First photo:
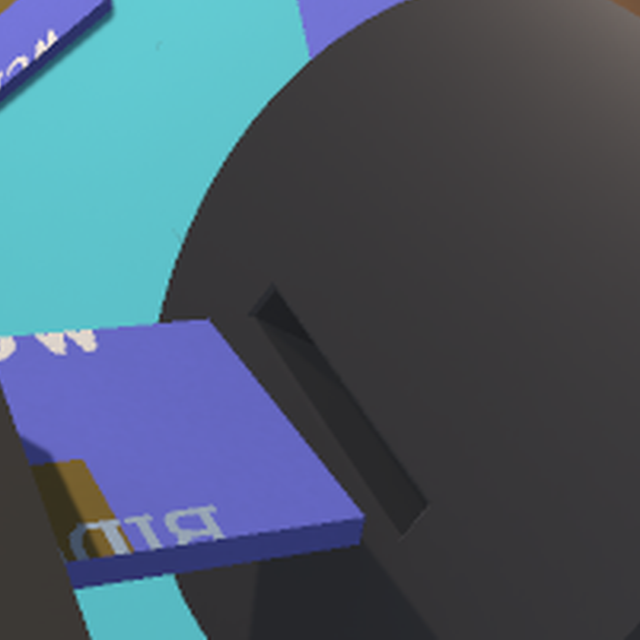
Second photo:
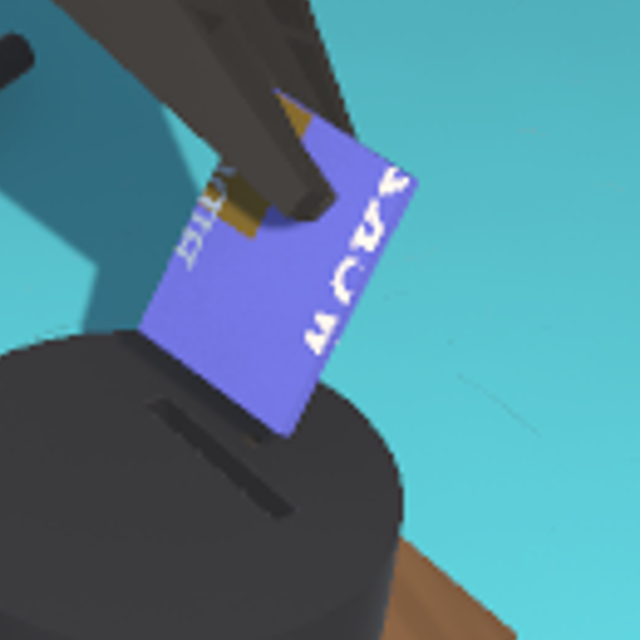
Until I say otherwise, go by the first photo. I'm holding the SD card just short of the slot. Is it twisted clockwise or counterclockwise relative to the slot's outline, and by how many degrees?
Counterclockwise, 6 degrees.
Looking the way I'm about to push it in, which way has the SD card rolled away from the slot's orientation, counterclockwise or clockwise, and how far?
Counterclockwise, 6°.
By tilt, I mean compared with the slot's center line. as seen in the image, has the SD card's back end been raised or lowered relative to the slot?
it's been lowered.
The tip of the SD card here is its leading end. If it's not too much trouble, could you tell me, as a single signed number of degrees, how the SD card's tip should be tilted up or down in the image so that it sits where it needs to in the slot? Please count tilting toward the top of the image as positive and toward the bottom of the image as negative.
-26°
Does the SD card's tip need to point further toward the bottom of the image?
Yes
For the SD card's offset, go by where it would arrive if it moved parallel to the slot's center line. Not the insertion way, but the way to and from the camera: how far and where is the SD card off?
3 mm too close to the camera
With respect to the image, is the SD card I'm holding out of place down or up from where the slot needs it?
down
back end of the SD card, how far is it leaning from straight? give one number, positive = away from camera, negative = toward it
+11°
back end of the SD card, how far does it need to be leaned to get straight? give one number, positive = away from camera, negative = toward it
-11°
